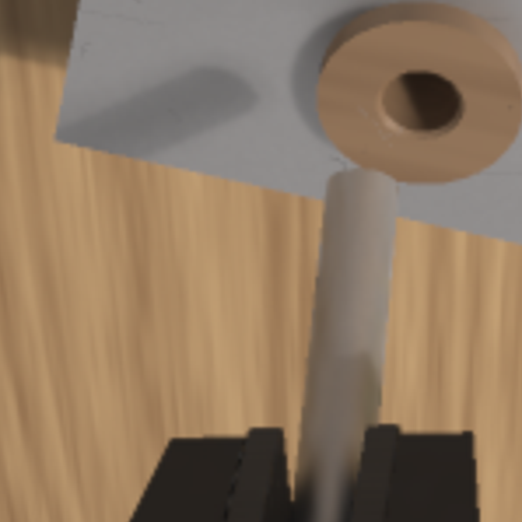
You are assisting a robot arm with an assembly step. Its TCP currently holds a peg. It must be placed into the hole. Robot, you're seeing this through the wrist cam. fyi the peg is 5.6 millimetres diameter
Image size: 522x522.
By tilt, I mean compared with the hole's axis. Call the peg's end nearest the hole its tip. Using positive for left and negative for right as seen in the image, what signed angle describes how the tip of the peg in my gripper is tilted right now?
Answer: 3°

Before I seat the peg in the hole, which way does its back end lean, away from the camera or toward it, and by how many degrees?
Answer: Away from the camera, by 20 degrees.

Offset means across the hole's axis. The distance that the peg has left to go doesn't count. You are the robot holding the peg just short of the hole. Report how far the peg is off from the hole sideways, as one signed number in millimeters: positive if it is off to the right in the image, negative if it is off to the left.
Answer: -3.6 mm

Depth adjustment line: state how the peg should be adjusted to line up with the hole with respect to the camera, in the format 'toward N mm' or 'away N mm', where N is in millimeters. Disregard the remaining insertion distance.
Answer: away 0.6 mm

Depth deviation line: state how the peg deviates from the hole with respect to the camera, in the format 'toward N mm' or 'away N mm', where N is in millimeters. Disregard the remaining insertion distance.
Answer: toward 0.6 mm

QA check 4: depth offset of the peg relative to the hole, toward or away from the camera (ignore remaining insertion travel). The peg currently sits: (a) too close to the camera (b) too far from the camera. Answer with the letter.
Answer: a
